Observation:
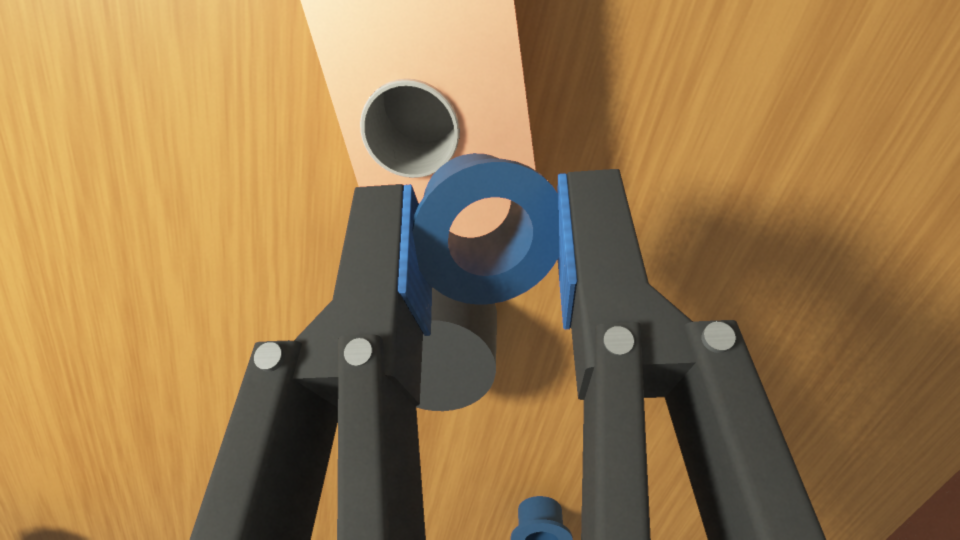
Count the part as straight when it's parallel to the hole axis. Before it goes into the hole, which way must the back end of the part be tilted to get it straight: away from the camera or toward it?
The back end must be tilted 6° away from the camera.
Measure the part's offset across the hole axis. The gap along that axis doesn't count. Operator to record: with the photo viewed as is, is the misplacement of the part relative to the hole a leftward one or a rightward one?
Rightward
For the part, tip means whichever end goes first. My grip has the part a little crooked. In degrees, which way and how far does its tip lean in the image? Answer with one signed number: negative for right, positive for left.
13°
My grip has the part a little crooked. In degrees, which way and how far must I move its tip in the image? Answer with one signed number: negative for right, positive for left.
-13°
